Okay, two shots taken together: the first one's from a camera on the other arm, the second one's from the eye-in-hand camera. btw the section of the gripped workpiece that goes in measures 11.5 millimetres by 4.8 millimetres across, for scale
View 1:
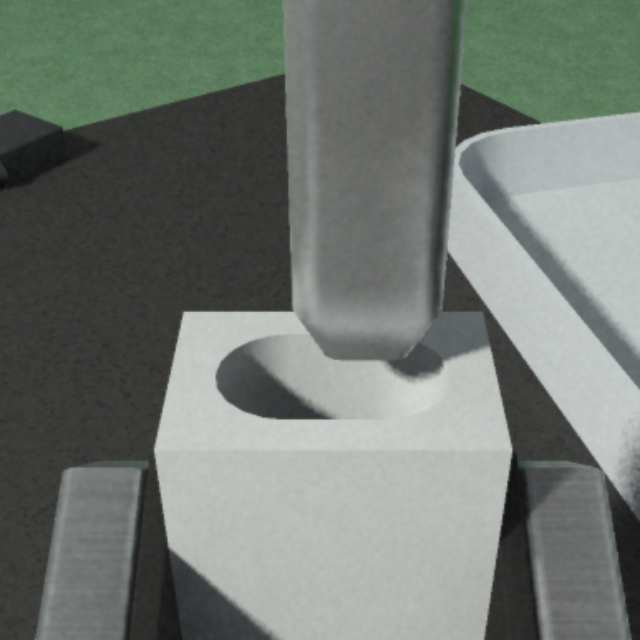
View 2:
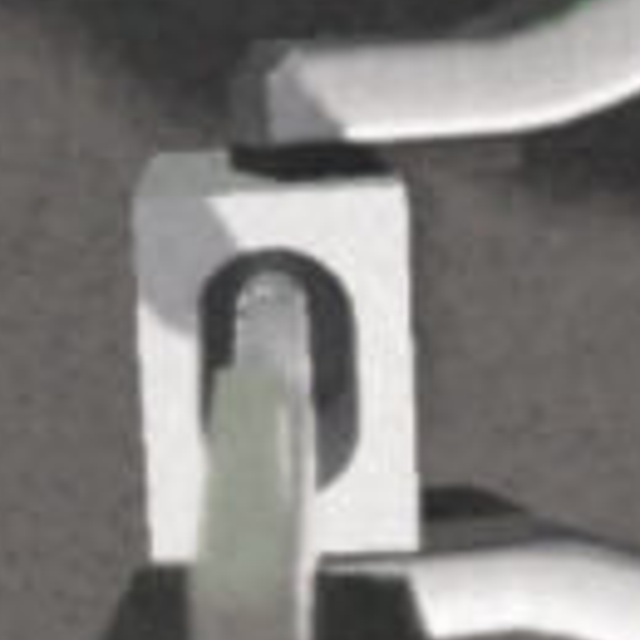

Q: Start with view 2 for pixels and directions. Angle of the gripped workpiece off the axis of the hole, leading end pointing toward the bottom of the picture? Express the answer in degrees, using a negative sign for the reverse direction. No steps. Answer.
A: 0
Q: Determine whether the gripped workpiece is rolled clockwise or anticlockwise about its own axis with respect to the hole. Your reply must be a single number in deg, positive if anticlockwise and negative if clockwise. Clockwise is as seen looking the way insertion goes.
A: 0
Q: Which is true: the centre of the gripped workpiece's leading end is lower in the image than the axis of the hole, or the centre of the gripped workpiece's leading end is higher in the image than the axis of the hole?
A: higher
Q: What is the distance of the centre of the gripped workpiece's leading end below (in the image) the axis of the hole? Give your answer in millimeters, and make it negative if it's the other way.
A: -2.6
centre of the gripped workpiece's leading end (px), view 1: (366, 350)
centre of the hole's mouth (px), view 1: (333, 374)
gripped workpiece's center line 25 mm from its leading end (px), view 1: (374, 13)
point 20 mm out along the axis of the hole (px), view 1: (333, 128)
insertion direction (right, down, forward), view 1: [0.00, 0.75, 0.66]
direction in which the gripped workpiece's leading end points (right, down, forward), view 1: [0.00, 0.75, 0.66]
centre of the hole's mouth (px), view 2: (276, 376)
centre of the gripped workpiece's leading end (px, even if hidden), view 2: (274, 344)
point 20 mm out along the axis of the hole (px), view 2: (276, 420)
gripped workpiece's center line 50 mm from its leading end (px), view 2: (272, 467)
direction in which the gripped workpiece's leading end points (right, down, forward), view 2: [-0.01, -0.27, 0.96]
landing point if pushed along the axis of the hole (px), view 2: (274, 340)
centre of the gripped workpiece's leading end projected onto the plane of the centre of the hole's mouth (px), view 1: (365, 374)
